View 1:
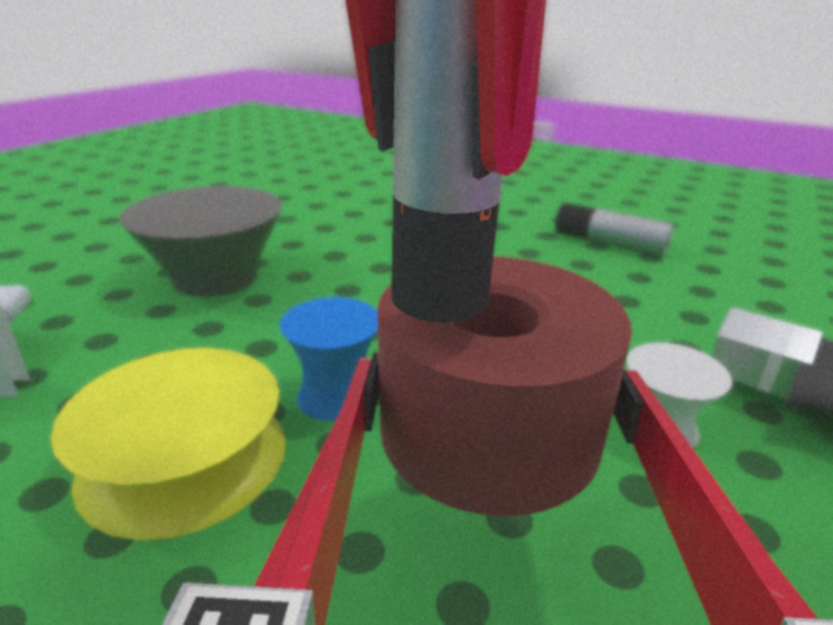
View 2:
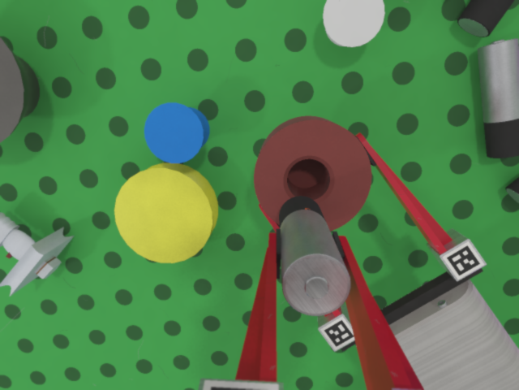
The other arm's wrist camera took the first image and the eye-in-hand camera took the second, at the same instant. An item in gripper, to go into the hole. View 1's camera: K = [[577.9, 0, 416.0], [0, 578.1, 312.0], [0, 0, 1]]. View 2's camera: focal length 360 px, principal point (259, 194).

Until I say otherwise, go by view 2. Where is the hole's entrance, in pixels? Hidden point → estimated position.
(308, 181)

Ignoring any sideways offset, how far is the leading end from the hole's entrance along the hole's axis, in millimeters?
7.7 mm

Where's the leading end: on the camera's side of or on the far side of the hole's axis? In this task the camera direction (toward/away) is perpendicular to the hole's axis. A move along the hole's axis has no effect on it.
far side

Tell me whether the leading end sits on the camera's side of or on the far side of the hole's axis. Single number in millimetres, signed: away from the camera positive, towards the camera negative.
14.5

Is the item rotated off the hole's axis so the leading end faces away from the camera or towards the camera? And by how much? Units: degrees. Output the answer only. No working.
away, 1°

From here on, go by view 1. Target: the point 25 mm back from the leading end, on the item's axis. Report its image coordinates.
(447, 185)

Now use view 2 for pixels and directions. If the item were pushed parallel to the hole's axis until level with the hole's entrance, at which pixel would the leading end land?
(299, 211)

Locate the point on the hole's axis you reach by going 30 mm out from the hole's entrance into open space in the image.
(314, 197)

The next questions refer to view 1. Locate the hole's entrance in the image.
(494, 307)

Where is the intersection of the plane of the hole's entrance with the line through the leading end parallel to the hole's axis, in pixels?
(438, 328)

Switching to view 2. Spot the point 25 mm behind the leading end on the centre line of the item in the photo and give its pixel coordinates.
(304, 234)

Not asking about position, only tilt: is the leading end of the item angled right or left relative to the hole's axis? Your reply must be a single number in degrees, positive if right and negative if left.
-1

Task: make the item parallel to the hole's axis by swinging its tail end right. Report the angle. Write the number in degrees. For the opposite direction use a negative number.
-1

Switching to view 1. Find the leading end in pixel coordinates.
(439, 298)

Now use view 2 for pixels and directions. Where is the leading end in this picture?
(300, 216)

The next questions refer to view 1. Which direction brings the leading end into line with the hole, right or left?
right

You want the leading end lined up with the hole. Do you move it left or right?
right
